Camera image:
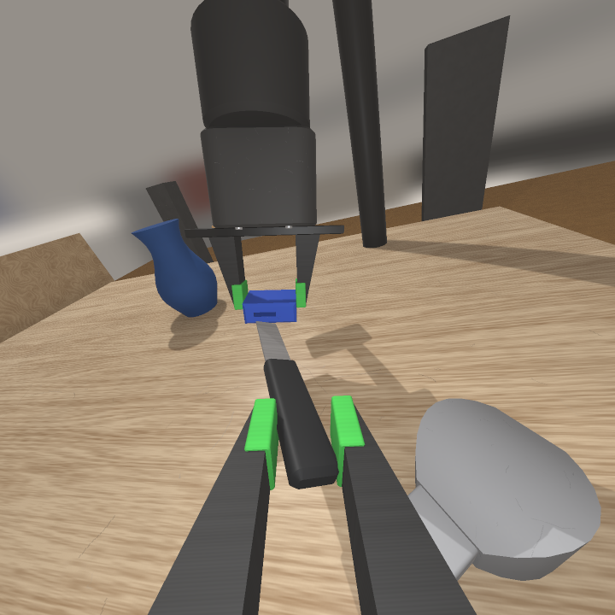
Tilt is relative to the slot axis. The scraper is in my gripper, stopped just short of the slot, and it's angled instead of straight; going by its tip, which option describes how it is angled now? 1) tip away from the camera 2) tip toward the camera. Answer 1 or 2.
1
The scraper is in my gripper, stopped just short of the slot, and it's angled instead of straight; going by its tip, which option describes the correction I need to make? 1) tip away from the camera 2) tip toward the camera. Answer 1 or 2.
2
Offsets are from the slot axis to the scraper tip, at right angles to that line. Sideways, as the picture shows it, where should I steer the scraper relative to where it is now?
Further left
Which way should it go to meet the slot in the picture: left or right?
Left
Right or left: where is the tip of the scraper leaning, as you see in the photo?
left
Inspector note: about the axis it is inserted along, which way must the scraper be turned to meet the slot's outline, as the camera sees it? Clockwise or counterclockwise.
counterclockwise
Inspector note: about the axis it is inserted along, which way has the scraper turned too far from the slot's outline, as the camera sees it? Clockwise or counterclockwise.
clockwise
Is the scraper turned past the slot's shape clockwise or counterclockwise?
clockwise
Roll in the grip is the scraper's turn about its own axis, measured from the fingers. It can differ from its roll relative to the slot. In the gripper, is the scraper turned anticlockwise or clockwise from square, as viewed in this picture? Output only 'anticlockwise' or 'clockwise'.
clockwise
